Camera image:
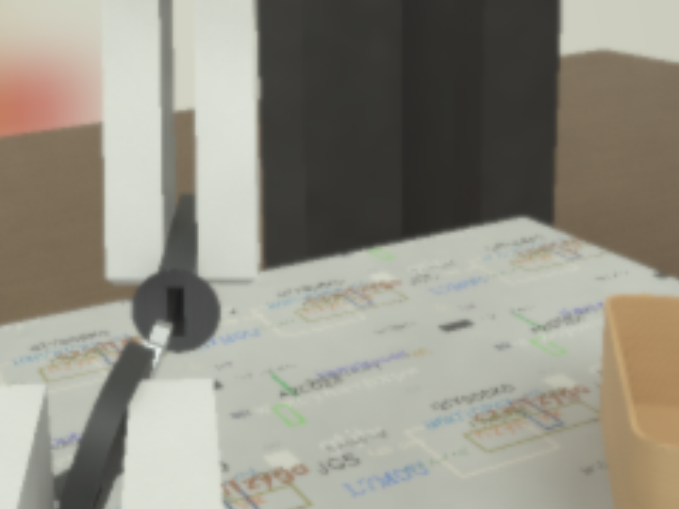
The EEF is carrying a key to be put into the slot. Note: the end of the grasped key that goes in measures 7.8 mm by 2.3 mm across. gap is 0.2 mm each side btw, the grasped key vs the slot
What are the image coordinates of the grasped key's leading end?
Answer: (162,334)
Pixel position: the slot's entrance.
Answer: (175,311)
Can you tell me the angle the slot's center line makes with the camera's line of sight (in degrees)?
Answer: 24.3
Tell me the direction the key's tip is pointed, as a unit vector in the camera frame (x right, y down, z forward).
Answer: [0.22, -0.23, 0.95]
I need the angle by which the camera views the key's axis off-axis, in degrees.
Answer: 27.5
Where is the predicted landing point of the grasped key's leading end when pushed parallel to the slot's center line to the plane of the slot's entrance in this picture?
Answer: (167,314)
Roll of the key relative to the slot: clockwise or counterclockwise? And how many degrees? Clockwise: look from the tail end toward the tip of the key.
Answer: 18.8° clockwise
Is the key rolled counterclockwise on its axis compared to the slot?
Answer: no
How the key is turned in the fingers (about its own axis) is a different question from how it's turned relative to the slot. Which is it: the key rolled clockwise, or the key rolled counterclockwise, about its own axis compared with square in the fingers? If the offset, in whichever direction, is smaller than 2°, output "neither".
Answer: clockwise
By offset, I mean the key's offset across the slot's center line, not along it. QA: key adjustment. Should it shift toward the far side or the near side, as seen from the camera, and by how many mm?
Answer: Near side, 0.9 mm
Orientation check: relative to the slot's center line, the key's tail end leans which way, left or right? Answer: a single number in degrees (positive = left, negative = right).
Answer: 6.0
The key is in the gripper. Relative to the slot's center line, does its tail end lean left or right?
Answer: left
